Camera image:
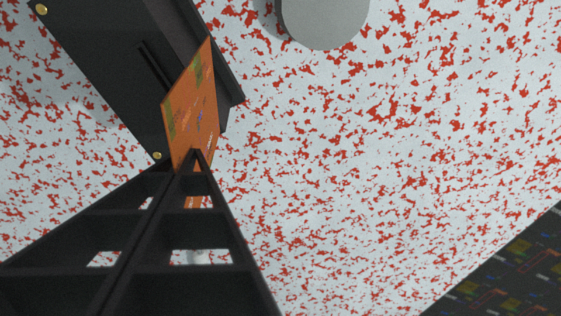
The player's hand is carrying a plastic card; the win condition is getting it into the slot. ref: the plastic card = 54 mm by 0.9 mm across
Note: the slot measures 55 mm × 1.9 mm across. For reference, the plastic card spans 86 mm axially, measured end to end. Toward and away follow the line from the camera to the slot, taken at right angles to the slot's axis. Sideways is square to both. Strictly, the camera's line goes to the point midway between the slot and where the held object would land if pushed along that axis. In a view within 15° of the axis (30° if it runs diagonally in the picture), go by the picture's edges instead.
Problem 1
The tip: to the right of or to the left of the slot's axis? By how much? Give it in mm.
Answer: Right, 18.6 mm

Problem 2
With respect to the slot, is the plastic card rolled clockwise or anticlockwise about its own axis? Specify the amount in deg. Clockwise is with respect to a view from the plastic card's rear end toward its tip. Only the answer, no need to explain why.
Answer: Clockwise, 25°

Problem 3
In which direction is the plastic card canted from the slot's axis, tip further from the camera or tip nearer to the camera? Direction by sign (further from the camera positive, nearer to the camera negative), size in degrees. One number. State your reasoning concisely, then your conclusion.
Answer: If it were straight, the plastic card would be seen about 21° from end-on
It's seen about 22° from end-on
Its rear end leans 22 - 21 = 1° further from the camera, so its tip points nearer to the camera
=> -1

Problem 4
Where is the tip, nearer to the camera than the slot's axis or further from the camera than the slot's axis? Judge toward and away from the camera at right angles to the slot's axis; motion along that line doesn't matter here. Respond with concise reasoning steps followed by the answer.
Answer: Tip at [214, 87], slot at [170, 94]
Gap along the axis ≈ 2.0 mm
Pushed straight in, it lands at [214, 86]
Its miss has a component of 28.1 px nearer to the camera
Scale that way ≈ 1.68 px/mm
Offset = 28.1 / 1.68 = 16.7 mm
=> Nearer

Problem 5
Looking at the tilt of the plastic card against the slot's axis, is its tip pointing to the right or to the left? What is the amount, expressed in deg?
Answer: Right, 1°
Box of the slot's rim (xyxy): [138, 48, 198, 134]
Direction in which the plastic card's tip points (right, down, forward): [-0.02, -0.54, 0.84]
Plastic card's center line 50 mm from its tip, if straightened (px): [199, 129]
